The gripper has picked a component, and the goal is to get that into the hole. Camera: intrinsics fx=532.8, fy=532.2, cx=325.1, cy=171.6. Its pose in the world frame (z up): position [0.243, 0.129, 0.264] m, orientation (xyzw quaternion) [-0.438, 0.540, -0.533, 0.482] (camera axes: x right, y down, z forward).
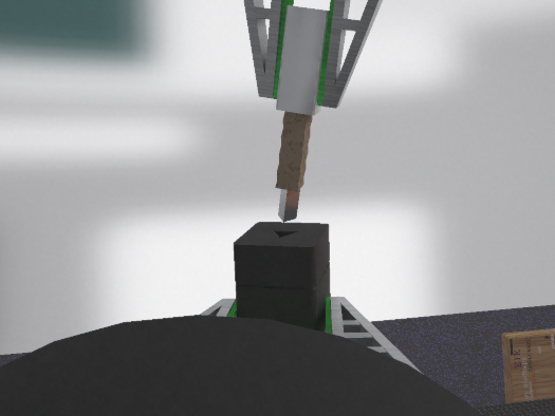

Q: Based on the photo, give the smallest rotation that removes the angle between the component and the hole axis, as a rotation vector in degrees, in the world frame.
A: [-8, 6, -2]
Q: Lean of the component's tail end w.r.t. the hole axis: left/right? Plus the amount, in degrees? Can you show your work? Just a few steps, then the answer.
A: Tip at (285, 218)
50 mm back along its center line: (309, 22)
If it were straight, that would be at (279, 22)
The difference has a component of 30.0 px right
At about 4.12 px/mm, that's 30.0 / 4.12 = 7.3 mm
Its tail end leans asin(7.3 / 50) = 8° that way, so its tip points left
Final answer: 8° right
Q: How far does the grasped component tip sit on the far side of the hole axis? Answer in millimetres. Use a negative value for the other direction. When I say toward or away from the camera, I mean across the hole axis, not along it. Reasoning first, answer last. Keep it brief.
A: Tip at (285, 218), hole at (283, 233)
Gap along the axis ≈ 2.5 mm
Pushed straight in, it lands at (286, 228)
Its miss has a component of 5.0 px farther from the camera
Scale that way ≈ 1.06 px/mm
Offset = 5.0 / 1.06 = 4.7 mm
Final answer: 4.7
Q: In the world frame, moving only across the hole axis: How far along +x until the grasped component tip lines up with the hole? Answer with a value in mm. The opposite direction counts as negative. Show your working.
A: Move right ≈ -0.7 mm, along [-0.07, -1.00, -0.02]
Move farther from the camera ≈ -4.8 mm, along [0.98, -0.07, 0.20]
x: -0.7 × -0.07 + -4.8 × 0.98 = -4.7 mm
Final answer: -4.7
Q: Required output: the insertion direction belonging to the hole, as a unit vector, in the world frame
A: [0.20, 0.00, -0.98]
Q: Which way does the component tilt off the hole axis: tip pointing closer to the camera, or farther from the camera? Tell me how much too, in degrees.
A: 5° farther
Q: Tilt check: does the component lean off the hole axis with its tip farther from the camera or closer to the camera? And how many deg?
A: 5° farther
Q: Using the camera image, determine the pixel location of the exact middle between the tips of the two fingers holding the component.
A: (299, 101)
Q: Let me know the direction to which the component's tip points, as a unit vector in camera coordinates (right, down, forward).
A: [-0.13, 0.96, 0.24]
